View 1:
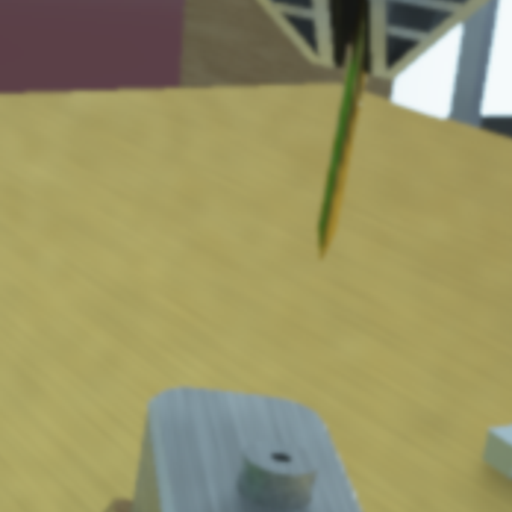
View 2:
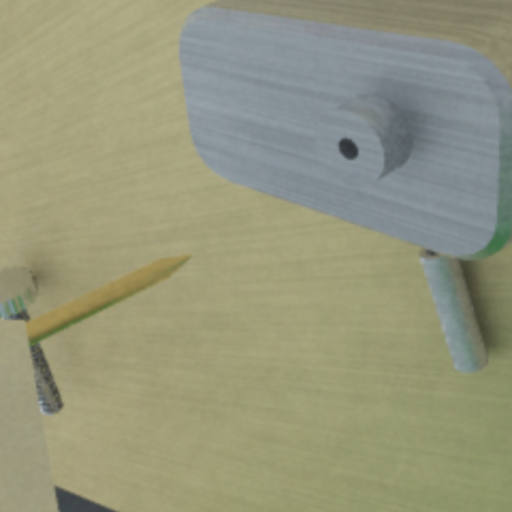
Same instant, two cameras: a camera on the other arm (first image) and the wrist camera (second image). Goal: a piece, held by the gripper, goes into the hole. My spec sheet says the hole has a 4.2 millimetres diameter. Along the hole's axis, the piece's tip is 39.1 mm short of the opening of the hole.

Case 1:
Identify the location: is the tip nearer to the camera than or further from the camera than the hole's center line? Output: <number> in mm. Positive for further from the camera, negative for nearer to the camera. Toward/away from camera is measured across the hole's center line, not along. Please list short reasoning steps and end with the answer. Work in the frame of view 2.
View 2: tip at (190, 255), hole at (348, 148)
View 1: tip at (320, 260), hole at (281, 457)
Let g be the gap along the axis, d the offset away from view 2's camera, and s the offset downward in view 2
s ≈ 1.9 mm
In view 2 it looks 27.8 mm out along the axis: 0.73 g + 0.68 d - 0.01 s = 27.8
In view 1 it looks -0.3 mm across the axis (right is positive): -0.78 d - 0.63 s = -0.3
Solving: g = 39.2 mm, d = -1.1 mm
Answer: -1.1
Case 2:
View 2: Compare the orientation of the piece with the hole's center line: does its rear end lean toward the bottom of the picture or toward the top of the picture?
Up
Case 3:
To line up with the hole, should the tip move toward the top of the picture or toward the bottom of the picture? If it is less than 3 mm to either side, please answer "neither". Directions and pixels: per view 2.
neither
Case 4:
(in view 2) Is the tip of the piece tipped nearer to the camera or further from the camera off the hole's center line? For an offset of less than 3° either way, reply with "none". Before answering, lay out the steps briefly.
Tip at (190, 255)
20 mm back along its center line: (82, 307)
If it were straight, that would be at (91, 314)
The difference has a component of 5.0 px further from the camera
At about 2.87 px/mm, that's 5.0 / 2.87 = 1.7 mm
Its rear end leans asin(1.7 / 20) = 5° that way, so its tip points nearer to the camera
Answer: Nearer
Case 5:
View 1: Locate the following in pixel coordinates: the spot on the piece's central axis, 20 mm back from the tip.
(343, 142)
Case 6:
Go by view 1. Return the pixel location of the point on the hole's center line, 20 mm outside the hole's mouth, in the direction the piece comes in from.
(301, 358)
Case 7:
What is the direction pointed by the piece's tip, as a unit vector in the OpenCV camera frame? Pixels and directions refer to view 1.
[-0.15, 0.92, 0.36]
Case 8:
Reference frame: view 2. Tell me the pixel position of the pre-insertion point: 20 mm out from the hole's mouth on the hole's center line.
(266, 196)
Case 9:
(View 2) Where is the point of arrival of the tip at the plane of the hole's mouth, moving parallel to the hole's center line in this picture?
(358, 155)
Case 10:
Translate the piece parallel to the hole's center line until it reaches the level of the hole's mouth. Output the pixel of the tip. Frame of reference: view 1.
(278, 461)
